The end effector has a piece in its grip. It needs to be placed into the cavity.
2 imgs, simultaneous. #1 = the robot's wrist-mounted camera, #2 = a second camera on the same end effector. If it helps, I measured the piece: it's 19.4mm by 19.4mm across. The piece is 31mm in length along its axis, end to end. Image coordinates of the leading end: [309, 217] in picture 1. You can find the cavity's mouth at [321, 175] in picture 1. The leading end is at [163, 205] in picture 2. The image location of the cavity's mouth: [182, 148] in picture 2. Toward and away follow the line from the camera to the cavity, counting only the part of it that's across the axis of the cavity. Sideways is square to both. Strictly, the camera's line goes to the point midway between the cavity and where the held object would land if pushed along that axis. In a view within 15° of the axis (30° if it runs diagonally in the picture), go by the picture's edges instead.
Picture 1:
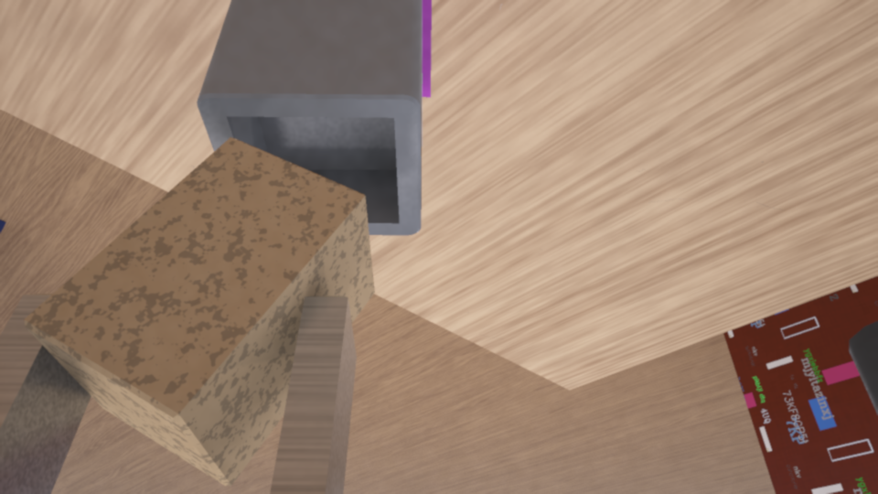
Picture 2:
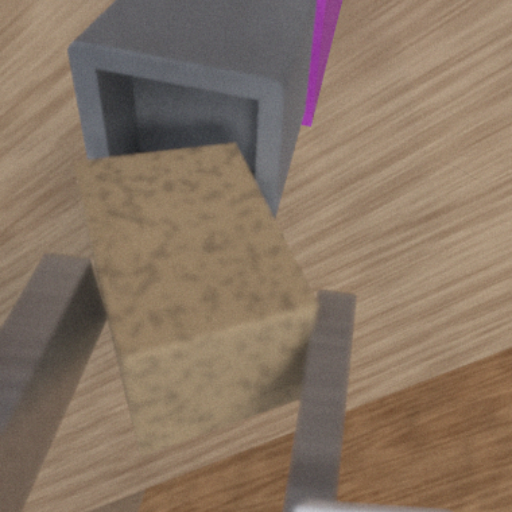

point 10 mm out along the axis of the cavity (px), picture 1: [313, 229]
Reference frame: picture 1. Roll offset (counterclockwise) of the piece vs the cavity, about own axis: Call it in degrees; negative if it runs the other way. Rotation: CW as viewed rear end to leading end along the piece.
0
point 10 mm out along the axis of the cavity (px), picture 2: [160, 189]
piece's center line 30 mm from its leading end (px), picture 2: [226, 380]
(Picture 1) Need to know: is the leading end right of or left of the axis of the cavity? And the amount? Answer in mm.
left, 0.8 mm
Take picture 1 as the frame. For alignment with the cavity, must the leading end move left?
no
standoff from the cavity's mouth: 10.1 mm
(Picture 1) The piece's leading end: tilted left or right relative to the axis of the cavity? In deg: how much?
right, 29°
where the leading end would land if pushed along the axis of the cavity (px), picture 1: [317, 161]
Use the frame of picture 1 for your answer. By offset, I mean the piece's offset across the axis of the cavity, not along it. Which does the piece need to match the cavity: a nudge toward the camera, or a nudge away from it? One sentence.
It needs a nudge away from the camera.
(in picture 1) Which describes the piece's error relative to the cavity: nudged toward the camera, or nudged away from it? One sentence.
It's nudged toward the camera.
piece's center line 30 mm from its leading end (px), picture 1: [136, 408]
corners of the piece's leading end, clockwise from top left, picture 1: [236, 139], [364, 194], [373, 286], [265, 235]
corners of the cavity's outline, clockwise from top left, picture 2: [95, 68], [258, 99], [253, 213], [114, 191]
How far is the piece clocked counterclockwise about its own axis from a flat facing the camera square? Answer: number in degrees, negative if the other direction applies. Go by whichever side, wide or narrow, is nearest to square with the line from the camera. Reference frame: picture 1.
+32
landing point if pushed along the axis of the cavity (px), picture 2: [184, 163]
